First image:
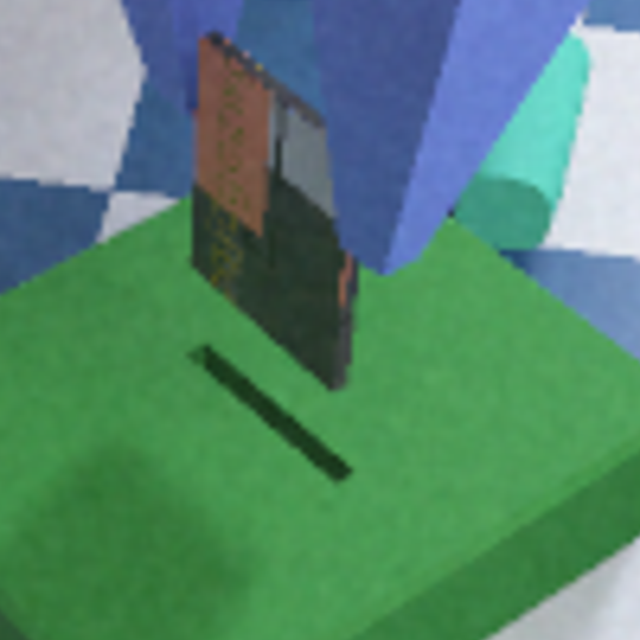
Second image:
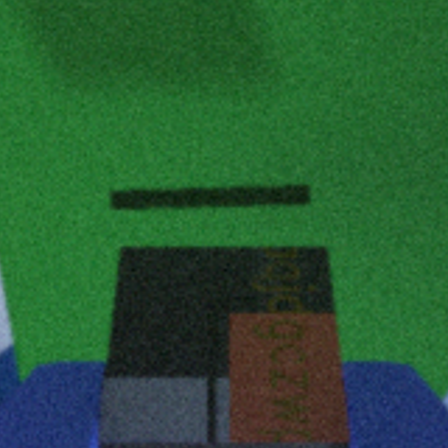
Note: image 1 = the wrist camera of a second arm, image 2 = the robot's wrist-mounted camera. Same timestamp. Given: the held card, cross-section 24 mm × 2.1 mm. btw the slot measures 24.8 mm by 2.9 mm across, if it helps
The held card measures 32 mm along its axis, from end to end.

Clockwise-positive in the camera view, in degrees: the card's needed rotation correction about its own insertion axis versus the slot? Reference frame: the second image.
-2°

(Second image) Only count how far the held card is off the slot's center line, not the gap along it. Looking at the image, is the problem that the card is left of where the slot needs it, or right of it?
It's right of it.
